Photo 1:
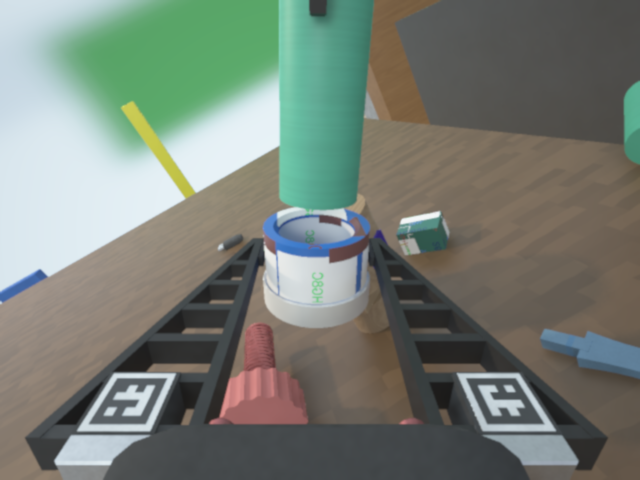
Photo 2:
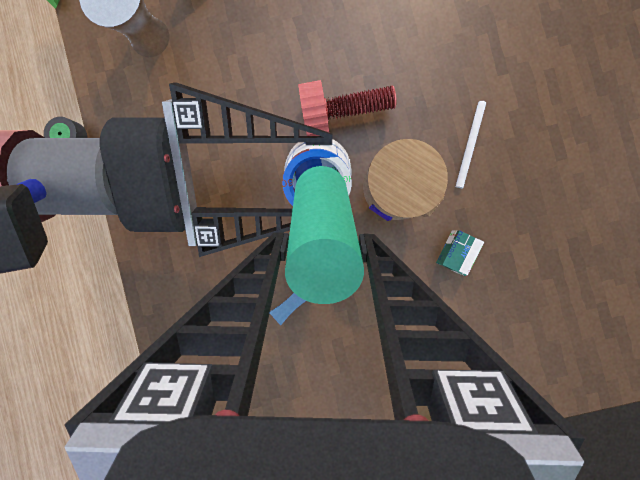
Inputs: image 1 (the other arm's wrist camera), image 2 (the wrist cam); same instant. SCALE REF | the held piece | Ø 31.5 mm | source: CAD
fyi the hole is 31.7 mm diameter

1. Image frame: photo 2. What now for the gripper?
Swing the held piece's rear end 2° toward the camera, pivoting on its leading end. Move the held piece 3 mm left and 1 mm toward the camera. Then slide it straight in.
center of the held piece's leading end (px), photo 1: (318, 197)
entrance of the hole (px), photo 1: (316, 224)
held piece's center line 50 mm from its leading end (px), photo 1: (324, 61)
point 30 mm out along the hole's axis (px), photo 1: (316, 151)
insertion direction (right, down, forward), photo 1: [0.00, 0.91, 0.42]
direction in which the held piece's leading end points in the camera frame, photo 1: [-0.04, 0.92, 0.39]
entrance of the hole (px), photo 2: (316, 184)
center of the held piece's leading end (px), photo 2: (321, 191)
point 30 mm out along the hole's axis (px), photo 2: (315, 201)
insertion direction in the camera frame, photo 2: [0.03, -0.44, 0.90]
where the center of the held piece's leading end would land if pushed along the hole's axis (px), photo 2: (321, 185)
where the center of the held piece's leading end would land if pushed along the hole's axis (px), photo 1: (318, 221)
